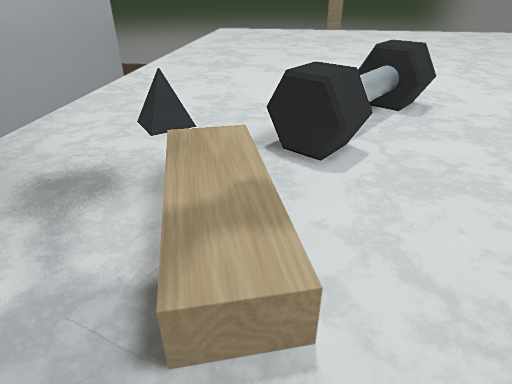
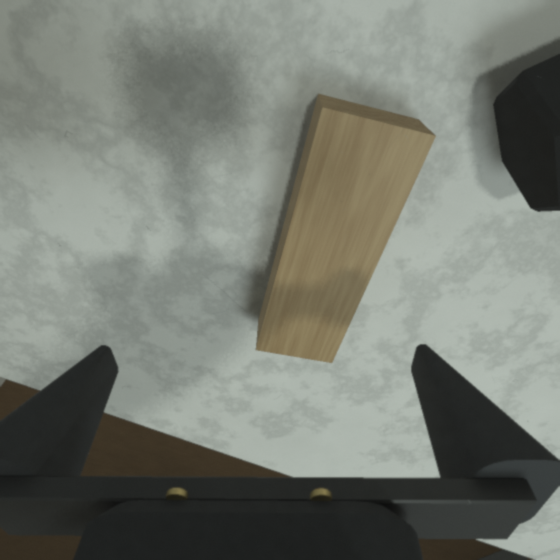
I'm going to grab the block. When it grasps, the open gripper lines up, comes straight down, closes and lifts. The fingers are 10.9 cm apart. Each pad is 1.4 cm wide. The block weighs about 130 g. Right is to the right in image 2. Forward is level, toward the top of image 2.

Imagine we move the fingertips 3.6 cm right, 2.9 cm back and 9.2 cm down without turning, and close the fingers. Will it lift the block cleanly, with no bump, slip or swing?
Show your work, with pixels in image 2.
Open fingertips: (241, 275) and (424, 274)
Their height above the table: 1.2 cm
Way in: clear.
The fingers overlap it by 1.6 cm from their tips.
Width at the pads: 5.4 cm
Once gripped, the pads press on it about 10° from head-on.
Weight: about 130 g
Center of mass: (326, 250), 1.9 cm horizontally from the middle of where it's gripped
The pads can hold that.
Answer: Yes.

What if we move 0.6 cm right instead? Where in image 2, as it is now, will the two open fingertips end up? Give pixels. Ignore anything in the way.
(132, 358) and (431, 357)

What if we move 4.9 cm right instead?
(248, 359) and (550, 358)

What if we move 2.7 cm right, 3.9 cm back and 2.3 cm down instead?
(210, 377) and (441, 376)

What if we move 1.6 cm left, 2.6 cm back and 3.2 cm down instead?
(118, 343) and (349, 342)

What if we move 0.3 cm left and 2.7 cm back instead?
(125, 403) and (393, 403)

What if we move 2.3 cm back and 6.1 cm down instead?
(167, 300) and (373, 299)
